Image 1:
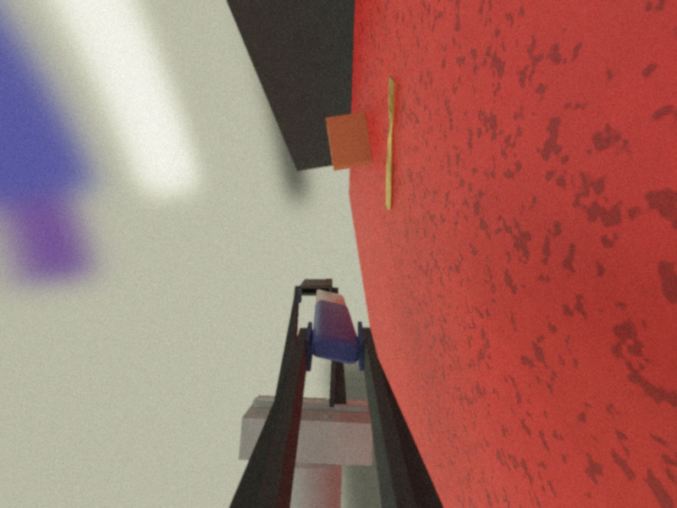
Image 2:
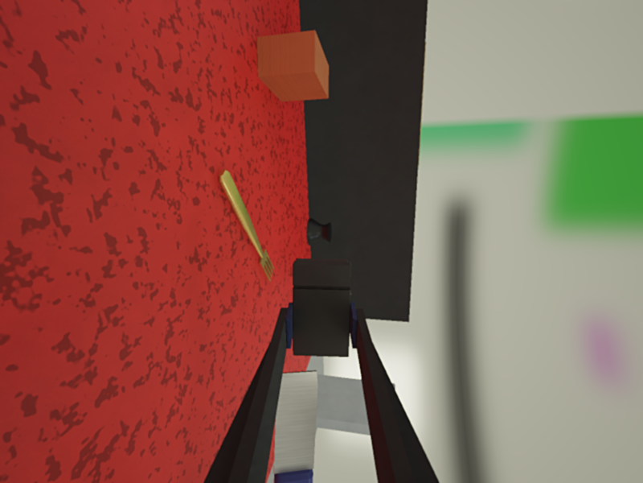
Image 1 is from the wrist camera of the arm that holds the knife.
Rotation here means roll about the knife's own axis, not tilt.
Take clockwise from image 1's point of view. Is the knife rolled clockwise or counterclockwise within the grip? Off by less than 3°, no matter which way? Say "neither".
Clockwise
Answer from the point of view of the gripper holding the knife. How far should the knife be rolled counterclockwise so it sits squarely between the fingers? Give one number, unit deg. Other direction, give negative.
+14
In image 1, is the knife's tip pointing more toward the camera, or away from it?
Away
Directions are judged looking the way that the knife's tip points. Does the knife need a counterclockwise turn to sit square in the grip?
Yes
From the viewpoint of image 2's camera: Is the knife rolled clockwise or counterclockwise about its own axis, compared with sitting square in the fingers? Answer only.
Counterclockwise
